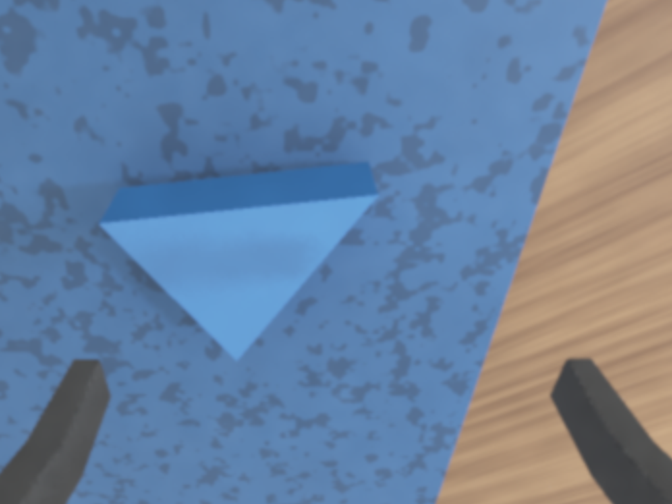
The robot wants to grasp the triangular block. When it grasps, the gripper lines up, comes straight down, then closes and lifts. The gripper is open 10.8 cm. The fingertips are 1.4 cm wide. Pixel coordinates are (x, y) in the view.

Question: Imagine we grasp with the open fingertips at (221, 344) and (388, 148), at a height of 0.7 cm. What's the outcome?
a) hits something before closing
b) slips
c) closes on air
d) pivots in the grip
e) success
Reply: e
